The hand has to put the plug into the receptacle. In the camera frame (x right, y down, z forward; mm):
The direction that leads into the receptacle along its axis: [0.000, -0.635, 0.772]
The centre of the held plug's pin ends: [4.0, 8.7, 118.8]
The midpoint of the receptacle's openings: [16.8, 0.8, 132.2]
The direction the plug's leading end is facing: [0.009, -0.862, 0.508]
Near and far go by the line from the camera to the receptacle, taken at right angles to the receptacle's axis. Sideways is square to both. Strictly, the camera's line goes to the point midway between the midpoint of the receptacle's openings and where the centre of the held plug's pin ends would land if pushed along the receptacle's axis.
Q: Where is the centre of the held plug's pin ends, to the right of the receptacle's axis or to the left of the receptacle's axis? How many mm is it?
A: left, 12.4 mm
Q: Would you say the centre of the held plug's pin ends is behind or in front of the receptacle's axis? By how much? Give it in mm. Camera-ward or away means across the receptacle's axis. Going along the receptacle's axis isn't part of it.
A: in front, 4.0 mm
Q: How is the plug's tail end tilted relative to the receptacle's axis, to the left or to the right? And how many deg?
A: left, 3 degrees
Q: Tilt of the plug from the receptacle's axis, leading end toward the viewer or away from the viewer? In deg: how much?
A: toward, 20 degrees
